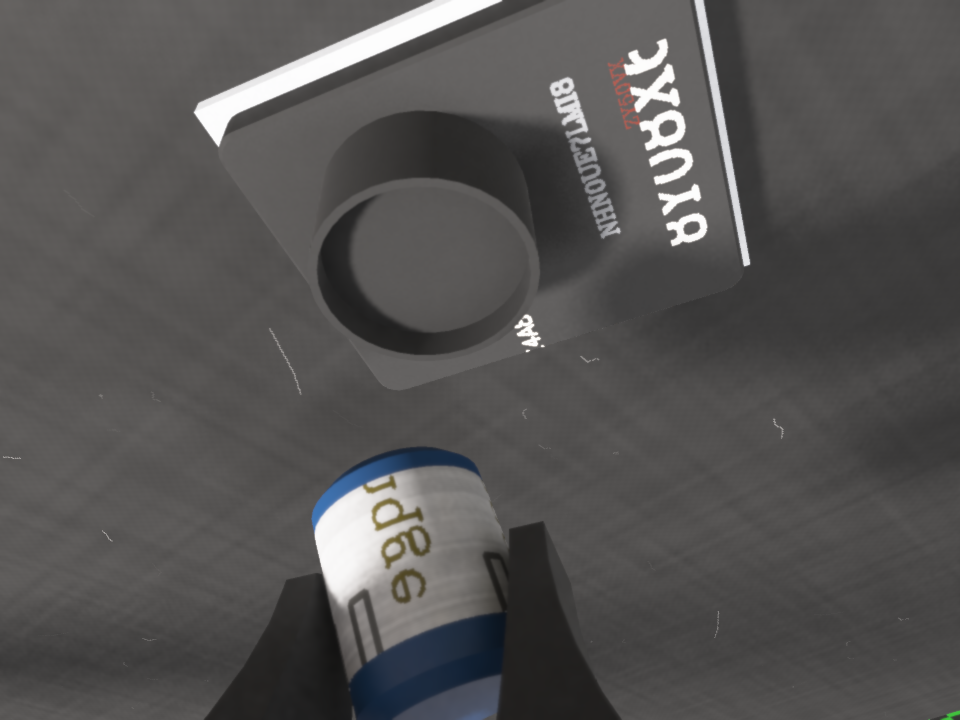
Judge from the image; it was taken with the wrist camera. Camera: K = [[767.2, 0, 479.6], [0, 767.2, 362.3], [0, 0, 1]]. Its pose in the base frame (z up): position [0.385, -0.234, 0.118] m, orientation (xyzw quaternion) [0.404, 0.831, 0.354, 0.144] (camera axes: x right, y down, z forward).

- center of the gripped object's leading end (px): [394, 487]
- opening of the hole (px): [424, 279]
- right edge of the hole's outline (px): [529, 282]
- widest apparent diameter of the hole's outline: 213 px
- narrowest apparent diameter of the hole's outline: 167 px
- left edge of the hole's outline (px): [317, 275]
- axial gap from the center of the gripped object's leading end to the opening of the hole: 28.0 mm
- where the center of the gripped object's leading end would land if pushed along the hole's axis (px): [399, 341]
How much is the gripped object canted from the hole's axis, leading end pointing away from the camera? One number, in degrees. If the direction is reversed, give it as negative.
-6.4
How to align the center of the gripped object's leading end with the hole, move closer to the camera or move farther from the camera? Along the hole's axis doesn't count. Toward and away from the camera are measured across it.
closer
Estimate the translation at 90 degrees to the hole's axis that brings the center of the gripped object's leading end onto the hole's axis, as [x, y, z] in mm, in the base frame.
[-12.3, -4.2, 0.0]
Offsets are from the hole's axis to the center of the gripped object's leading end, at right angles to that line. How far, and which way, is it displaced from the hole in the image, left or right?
3.5 mm left
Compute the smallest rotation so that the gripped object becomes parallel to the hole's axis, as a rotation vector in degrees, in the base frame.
[17, 4, 0]
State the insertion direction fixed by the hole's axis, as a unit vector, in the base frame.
[0.00, 0.00, -1.00]
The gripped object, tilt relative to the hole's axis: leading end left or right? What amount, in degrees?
left, 16.6 deg
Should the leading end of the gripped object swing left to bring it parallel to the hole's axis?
no
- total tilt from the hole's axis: 17.8 deg
